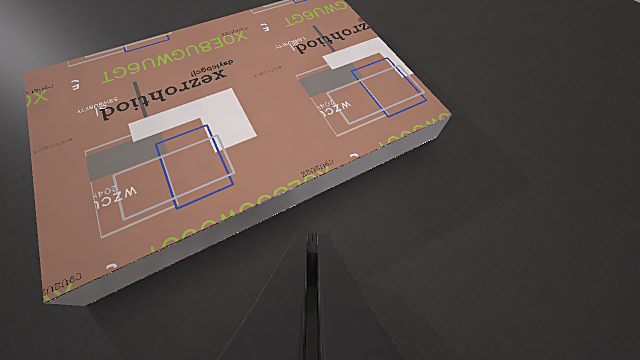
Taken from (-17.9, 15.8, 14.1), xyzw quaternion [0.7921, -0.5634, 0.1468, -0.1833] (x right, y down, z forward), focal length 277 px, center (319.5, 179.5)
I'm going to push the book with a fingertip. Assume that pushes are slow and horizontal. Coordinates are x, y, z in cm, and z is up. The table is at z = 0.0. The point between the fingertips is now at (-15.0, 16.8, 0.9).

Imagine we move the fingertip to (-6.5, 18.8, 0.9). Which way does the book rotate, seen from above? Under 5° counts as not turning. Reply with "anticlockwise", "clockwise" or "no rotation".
anticlockwise

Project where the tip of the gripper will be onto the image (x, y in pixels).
(327, 108)

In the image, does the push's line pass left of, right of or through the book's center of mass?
Right of it

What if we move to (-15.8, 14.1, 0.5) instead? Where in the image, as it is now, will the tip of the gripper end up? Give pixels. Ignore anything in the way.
(362, 286)
